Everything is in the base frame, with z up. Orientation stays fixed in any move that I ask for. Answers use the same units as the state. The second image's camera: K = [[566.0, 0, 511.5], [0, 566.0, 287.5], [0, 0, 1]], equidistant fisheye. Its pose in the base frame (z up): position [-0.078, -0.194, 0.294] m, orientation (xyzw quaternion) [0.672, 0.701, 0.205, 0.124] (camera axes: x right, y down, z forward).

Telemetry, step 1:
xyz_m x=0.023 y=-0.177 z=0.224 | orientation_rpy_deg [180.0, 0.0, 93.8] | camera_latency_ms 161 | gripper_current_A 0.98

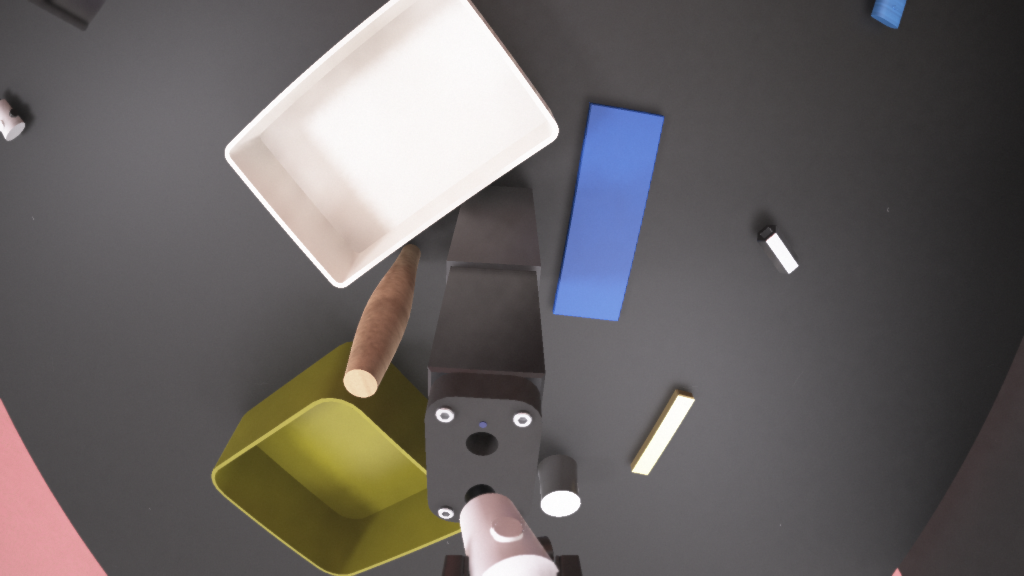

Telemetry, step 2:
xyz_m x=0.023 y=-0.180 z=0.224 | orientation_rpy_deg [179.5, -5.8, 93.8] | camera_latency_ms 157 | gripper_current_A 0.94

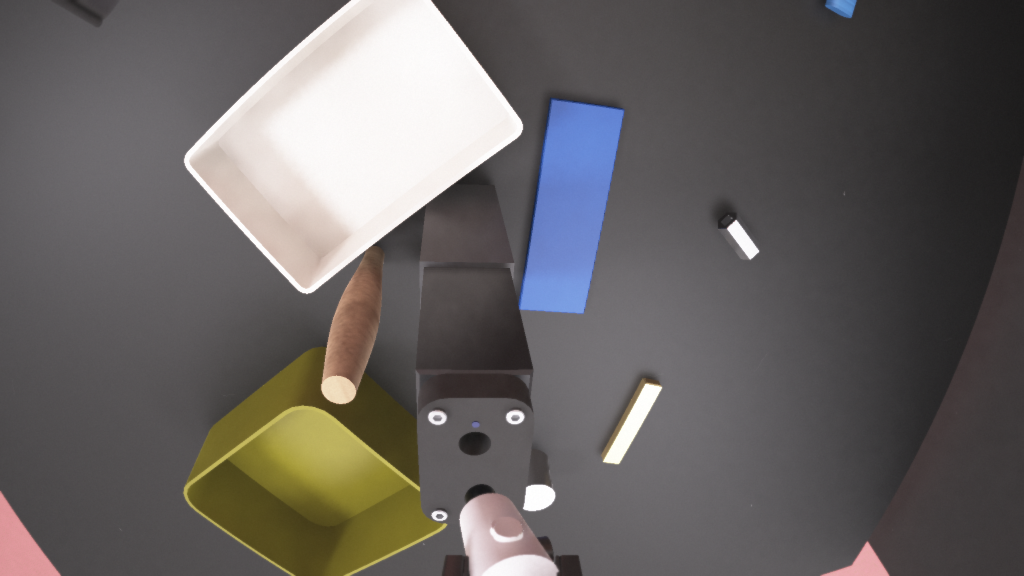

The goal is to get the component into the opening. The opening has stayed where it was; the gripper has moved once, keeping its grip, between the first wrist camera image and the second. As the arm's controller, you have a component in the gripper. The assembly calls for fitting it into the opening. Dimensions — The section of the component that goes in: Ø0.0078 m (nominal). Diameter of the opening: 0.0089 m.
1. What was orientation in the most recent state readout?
[179.5, -5.8, 93.8]
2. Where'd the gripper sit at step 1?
x=0.023 y=-0.177 z=0.224
